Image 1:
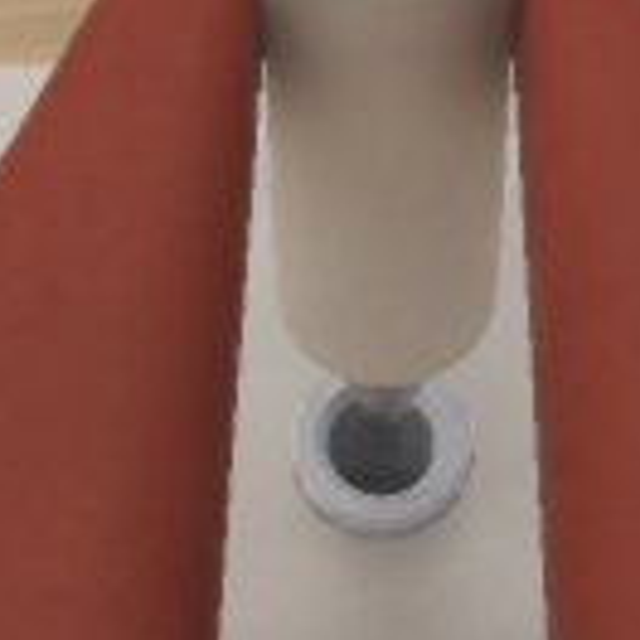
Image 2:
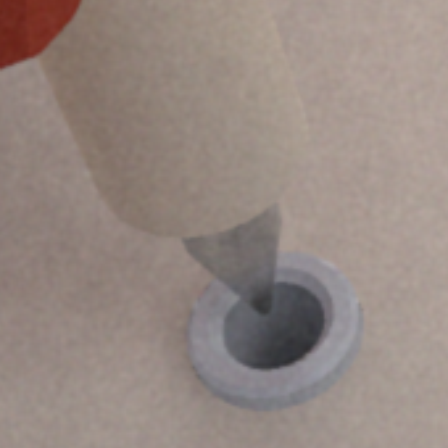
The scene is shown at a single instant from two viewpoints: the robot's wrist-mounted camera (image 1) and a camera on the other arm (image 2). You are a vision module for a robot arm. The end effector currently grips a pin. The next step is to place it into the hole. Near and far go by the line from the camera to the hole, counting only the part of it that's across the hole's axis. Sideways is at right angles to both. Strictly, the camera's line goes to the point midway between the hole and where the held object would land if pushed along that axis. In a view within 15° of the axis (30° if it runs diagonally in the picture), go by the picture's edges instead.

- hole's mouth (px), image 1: (381, 438)
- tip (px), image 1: (384, 425)
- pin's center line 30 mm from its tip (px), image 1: (387, 141)
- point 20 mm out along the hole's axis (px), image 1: (384, 261)
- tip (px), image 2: (264, 308)
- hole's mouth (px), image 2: (271, 319)
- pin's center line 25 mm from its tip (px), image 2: (161, 49)
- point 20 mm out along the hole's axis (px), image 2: (190, 121)
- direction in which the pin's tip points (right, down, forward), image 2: [0.06, 0.61, 0.79]
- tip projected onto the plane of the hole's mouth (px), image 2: (269, 322)
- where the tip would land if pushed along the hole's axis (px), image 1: (384, 438)

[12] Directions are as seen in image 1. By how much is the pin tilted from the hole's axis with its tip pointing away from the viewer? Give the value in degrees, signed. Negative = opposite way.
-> 0
